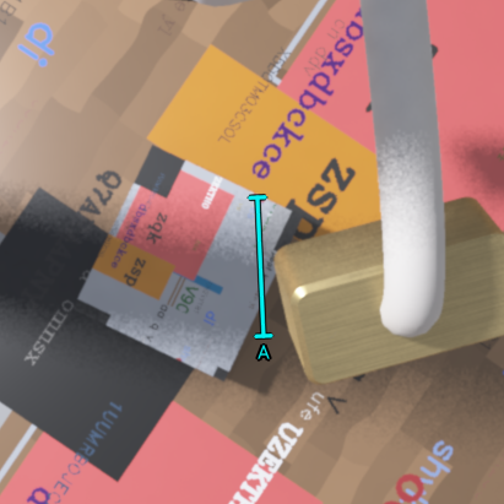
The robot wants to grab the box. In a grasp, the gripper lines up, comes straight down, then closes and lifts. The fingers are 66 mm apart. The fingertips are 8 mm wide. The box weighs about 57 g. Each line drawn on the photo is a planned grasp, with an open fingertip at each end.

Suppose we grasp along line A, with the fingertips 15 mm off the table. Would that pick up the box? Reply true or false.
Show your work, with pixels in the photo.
Open fingertips: [257, 197] and [263, 336]
Way in: a finger hits the box at [251, 191].
Answer: false
